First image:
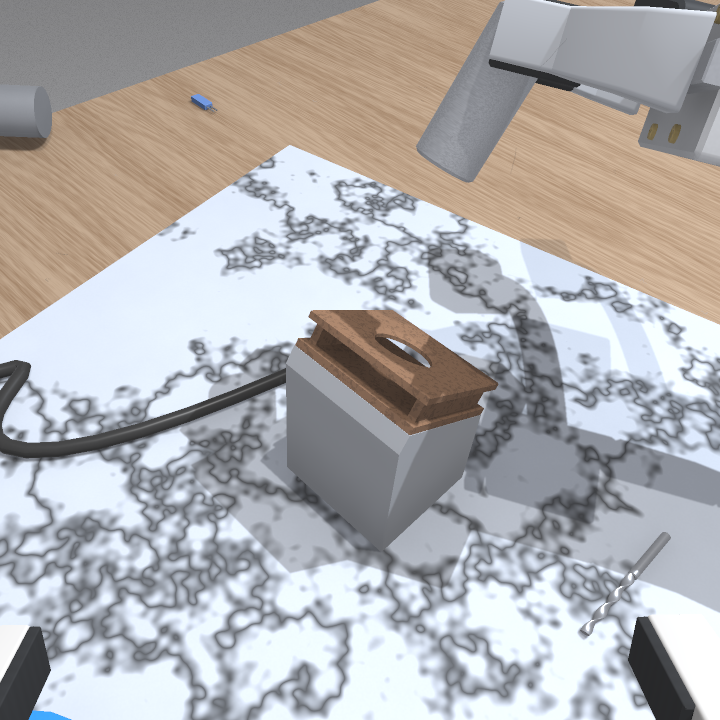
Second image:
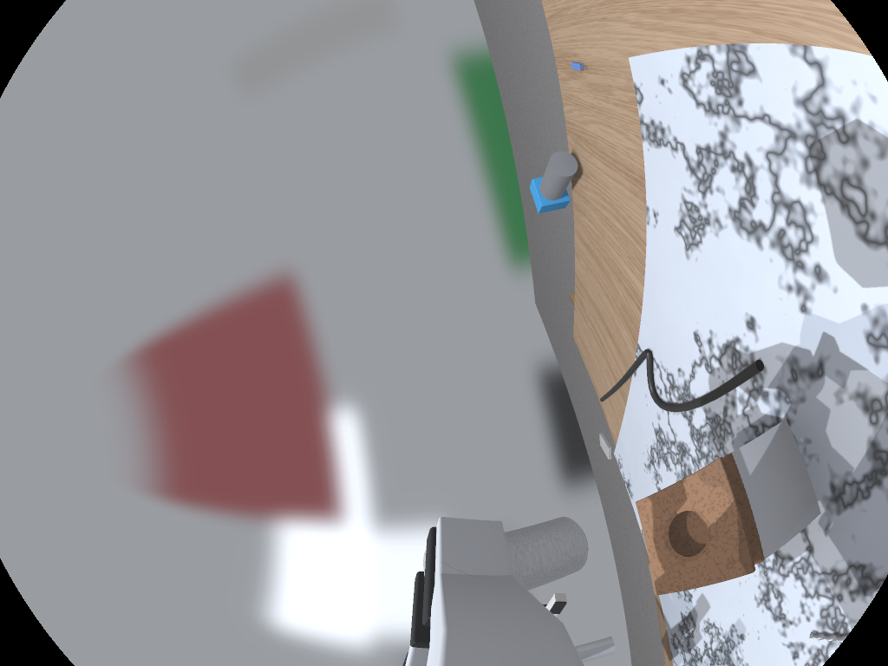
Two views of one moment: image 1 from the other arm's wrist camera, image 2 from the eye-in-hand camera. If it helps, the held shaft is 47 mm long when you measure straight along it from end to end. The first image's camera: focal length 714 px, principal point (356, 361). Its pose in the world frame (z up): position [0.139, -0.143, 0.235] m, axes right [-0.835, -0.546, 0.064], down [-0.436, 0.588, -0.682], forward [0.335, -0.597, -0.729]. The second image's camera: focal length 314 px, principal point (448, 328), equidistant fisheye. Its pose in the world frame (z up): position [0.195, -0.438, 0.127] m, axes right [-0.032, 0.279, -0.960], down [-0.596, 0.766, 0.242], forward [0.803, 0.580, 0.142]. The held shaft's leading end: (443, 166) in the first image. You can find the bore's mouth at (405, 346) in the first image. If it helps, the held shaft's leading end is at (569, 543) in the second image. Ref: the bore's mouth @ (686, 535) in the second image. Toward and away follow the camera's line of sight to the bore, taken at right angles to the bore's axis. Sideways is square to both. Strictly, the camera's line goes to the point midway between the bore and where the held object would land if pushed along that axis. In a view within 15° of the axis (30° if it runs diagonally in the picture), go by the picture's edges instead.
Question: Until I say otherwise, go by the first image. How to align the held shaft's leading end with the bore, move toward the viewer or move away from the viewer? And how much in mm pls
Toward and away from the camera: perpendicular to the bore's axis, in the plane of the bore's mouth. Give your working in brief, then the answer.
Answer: The first image: leading end at (443, 166), bore at (405, 346)
The second image: leading end at (569, 543), bore at (686, 535)
Let g be the gap along the axis, d the offset away from the first image's camera, and s the offset to the right in the first image
s ≈ -15.6 mm
In the first image it looks 54.7 mm out along the axis: 0.95 g + 0.3 d + 0.01 s = 54.7
In the second image it looks 35.9 mm out along the axis: 0.57 g - 0.78 d - 0.24 s = 35.9
Solving: g = 57.5 mm, d = 0.8 mm
So: Toward, 0.8 mm
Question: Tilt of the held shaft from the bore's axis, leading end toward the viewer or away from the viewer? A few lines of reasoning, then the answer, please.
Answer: If it were straight, the held shaft would be seen about 86° from end-on
It's seen about 84° from end-on
Its tail end leans 86 - 84 = 2° toward the viewer, so its leading end points away from the viewer
So: Away
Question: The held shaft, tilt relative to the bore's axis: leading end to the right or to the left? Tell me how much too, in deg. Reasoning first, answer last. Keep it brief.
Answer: Leading end at (443, 166)
30 mm back along its center line: (497, 75)
If it were straight, that would be at (490, 71)
The difference has a component of 8.9 px to the right
At about 3.4 px/mm, that's 8.9 / 3.4 = 2.6 mm
Its tail end leans asin(2.6 / 30) = 5° that way, so its leading end points to the left
So: Left, 5°
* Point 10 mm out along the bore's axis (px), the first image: (418, 321)
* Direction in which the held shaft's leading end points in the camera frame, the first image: [-0.49, 0.78, 0.38]
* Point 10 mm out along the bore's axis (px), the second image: (673, 542)
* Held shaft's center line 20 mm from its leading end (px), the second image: (519, 560)
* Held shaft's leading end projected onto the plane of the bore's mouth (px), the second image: (667, 510)
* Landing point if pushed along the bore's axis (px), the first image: (364, 325)
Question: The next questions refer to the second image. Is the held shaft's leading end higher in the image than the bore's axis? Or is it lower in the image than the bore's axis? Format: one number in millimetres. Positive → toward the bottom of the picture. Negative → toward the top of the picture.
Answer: -14.8
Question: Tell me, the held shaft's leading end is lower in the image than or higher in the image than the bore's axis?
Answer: Higher
